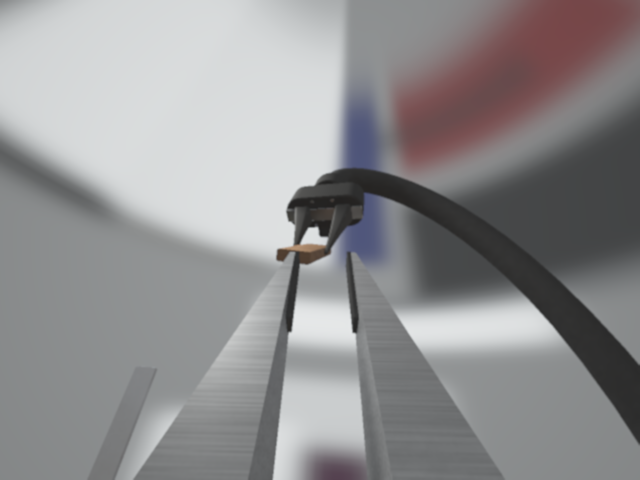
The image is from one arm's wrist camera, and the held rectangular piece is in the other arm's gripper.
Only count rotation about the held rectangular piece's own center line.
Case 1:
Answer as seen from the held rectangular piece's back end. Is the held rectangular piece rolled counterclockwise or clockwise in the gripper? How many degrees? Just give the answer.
counterclockwise, 7.7°

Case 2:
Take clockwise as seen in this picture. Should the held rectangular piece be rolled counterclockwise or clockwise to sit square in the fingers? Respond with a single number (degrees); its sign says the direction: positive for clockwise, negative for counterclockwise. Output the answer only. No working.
-7.7
